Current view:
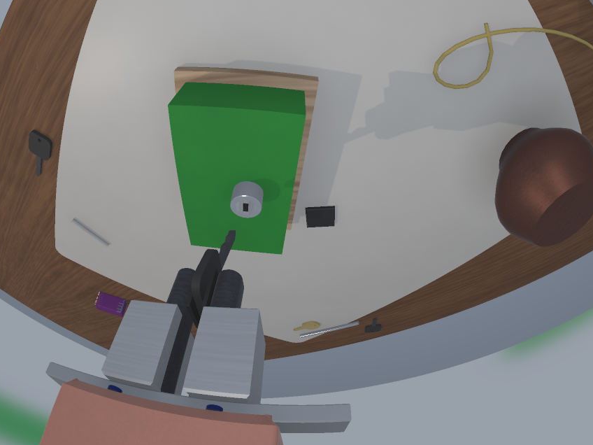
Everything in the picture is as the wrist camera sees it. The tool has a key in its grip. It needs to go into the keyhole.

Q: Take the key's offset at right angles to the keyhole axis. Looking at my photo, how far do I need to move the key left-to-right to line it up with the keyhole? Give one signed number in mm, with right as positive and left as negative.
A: +4.6 mm
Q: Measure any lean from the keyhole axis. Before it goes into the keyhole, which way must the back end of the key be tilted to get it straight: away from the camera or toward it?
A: The back end must be tilted 14.1° away from the camera.
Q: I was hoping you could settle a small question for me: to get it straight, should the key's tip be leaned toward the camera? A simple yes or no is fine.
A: Yes
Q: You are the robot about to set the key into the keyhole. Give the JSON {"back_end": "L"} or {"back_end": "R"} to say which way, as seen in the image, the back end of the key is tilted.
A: {"back_end": "L"}
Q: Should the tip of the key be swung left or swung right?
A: It should be swung left.
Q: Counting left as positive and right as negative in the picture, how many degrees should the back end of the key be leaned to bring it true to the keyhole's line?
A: -8.5°
